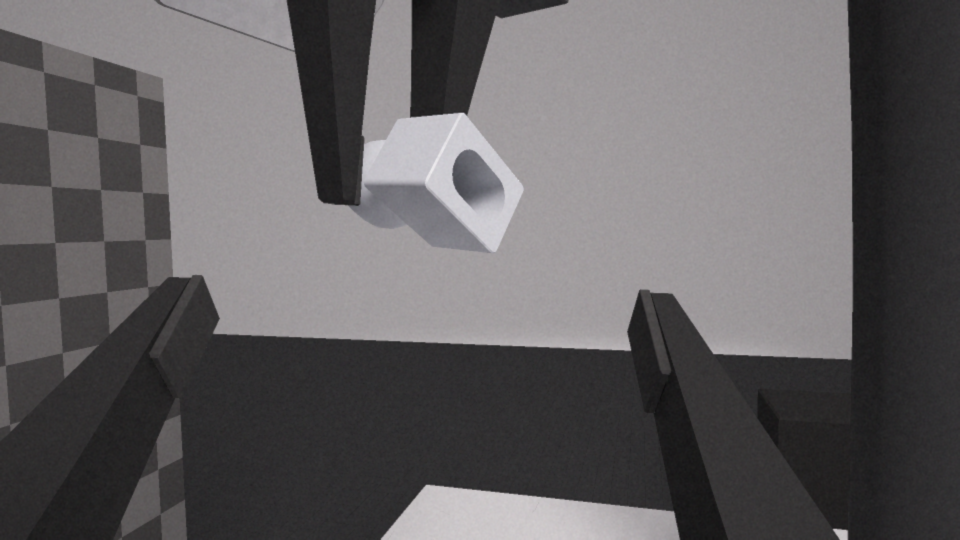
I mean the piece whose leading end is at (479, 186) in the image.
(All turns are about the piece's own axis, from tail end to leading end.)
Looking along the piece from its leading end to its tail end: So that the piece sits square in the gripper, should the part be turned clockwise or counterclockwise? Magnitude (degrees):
Counterclockwise, 30 degrees
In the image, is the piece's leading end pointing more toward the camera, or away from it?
Toward
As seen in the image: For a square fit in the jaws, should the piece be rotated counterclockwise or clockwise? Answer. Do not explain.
Counterclockwise
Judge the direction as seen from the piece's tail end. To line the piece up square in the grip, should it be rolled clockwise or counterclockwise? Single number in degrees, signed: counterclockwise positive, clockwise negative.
-30
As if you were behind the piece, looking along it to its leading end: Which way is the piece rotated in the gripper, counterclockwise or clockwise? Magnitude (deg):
Counterclockwise, 30 degrees
